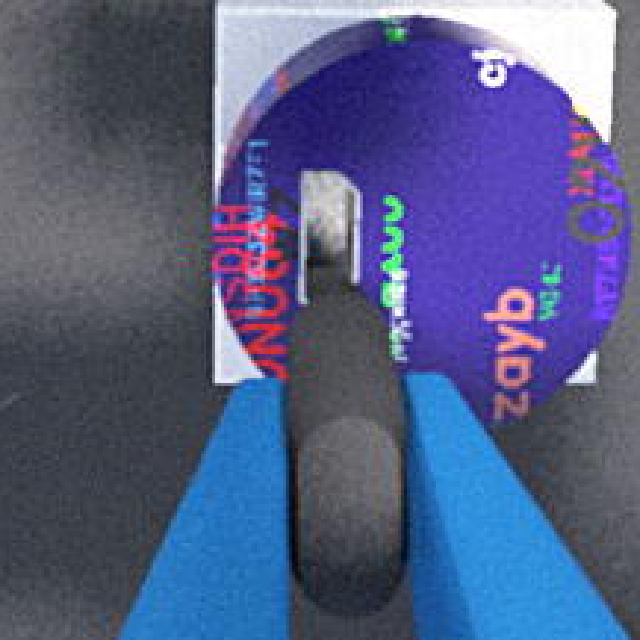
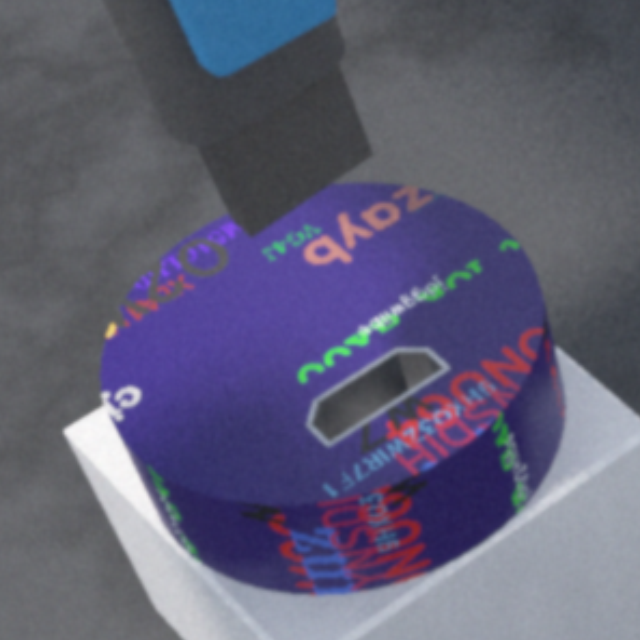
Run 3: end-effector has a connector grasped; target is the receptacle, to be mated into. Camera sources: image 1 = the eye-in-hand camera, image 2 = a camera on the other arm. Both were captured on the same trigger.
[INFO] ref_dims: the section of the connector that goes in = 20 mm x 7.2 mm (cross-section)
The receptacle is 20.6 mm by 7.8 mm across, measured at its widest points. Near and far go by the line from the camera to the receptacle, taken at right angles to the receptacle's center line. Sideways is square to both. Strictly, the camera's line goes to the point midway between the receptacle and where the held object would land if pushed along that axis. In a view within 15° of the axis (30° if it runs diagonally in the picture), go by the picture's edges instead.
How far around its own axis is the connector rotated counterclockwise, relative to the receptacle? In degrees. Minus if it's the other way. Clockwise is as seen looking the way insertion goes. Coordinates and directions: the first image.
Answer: 2

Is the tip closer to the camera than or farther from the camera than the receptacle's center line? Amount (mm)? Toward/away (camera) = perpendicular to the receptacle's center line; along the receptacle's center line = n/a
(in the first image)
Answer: closer, 0.9 mm

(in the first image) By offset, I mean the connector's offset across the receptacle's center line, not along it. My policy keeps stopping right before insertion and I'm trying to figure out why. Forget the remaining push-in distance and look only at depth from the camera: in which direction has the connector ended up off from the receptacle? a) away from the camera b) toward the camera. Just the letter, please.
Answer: b

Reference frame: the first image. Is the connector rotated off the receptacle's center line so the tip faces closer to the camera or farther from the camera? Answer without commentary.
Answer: farther

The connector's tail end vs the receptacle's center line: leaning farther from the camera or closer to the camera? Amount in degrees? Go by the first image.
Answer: closer, 4°

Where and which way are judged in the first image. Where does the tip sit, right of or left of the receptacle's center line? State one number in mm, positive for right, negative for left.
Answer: -0.6

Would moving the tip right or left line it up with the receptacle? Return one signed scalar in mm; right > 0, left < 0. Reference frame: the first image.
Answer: 0.6

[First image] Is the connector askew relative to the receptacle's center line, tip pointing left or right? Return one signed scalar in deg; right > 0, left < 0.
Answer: 0
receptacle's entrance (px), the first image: (329, 237)
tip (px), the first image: (335, 343)
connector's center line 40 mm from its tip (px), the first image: (347, 483)
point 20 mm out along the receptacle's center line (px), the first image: (334, 285)
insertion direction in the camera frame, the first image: [-0.04, -0.18, 0.98]
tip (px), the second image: (298, 184)
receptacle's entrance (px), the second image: (372, 390)
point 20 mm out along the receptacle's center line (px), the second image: (340, 295)
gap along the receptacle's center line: 41.9 mm
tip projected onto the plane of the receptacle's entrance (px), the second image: (370, 396)
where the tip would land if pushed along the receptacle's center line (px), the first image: (325, 232)
